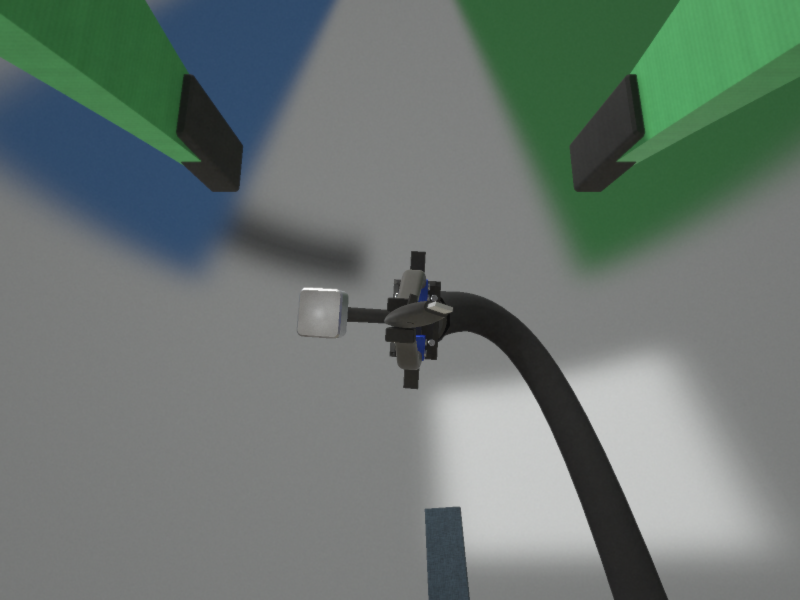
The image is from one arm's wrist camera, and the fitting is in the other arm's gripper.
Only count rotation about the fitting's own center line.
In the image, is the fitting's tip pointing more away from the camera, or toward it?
Toward
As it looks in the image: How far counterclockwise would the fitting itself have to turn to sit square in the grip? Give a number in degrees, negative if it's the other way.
14.0
